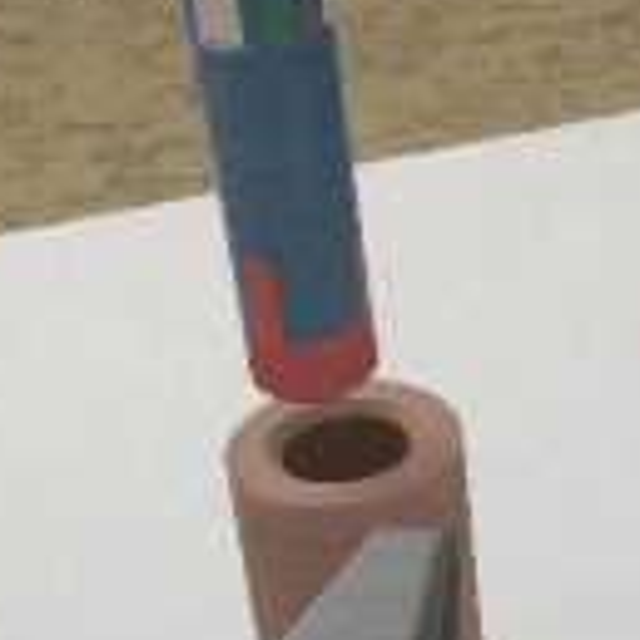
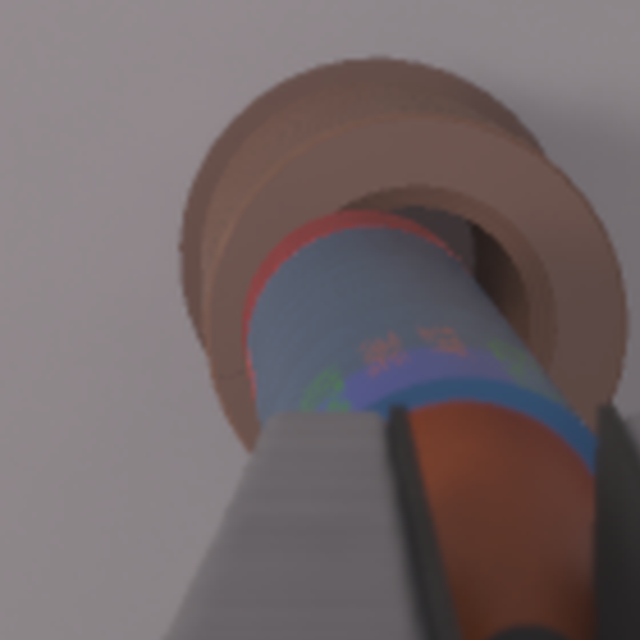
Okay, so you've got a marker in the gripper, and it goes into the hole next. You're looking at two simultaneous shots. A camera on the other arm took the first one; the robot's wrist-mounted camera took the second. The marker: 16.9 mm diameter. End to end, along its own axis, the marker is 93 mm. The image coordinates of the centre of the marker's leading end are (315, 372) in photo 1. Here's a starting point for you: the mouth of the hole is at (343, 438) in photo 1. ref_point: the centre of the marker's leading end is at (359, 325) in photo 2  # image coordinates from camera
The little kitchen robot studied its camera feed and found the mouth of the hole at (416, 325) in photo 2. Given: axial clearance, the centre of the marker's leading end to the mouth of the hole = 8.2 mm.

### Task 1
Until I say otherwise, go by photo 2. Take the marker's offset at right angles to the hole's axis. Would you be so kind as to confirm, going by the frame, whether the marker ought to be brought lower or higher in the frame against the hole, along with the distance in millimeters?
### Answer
Lower, 1.1 mm
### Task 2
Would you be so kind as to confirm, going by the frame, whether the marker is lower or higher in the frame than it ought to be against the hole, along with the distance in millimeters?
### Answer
Higher, 1.1 mm
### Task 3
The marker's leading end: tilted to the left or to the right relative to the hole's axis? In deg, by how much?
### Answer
Left, 1°
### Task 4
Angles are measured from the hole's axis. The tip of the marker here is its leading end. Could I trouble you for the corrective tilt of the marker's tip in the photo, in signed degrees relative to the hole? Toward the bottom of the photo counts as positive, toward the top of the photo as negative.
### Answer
+2°
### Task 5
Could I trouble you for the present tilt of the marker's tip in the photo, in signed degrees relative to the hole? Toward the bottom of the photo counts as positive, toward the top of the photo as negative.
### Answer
-2°
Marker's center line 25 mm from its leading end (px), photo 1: (289, 203)
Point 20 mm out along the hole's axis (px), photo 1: (325, 305)
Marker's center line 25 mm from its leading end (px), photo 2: (392, 394)
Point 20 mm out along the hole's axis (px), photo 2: (440, 366)
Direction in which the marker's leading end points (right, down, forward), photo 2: [-0.01, -0.09, 1.00]
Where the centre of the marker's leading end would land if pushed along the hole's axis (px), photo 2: (353, 310)
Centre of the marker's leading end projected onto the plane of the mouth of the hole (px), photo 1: (323, 424)
